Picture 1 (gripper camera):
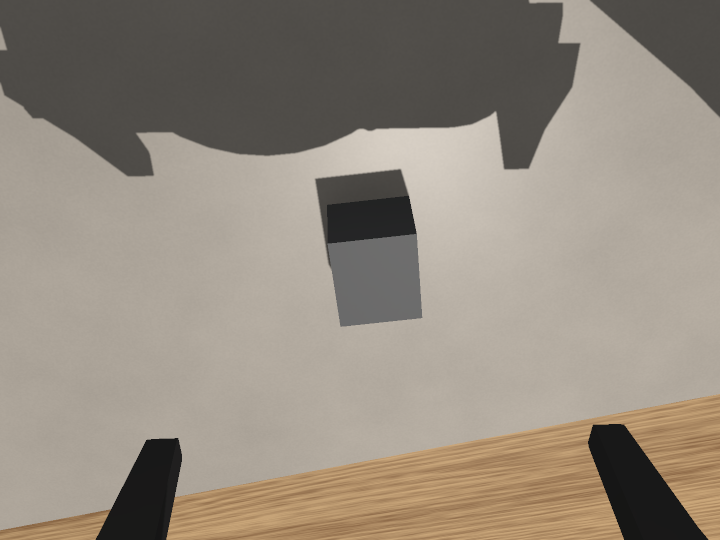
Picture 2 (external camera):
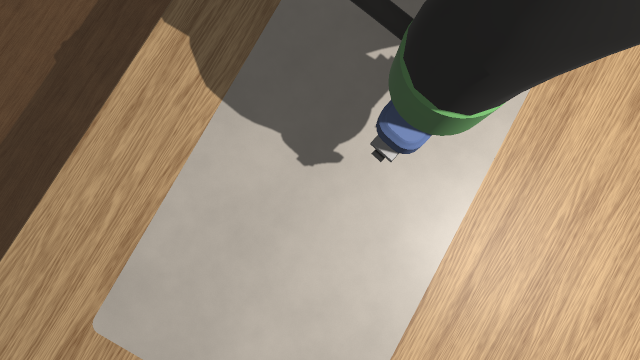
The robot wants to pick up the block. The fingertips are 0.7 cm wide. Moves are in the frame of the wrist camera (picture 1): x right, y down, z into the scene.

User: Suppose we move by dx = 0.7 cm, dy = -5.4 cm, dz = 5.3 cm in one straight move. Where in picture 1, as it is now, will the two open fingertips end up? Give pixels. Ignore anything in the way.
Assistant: [255, 205] and [555, 199]

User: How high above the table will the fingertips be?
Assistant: -0.6 cm

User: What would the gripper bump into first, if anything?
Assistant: The table

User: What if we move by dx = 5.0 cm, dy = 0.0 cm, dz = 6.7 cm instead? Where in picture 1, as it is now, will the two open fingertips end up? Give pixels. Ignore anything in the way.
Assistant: [407, 390] and [684, 381]
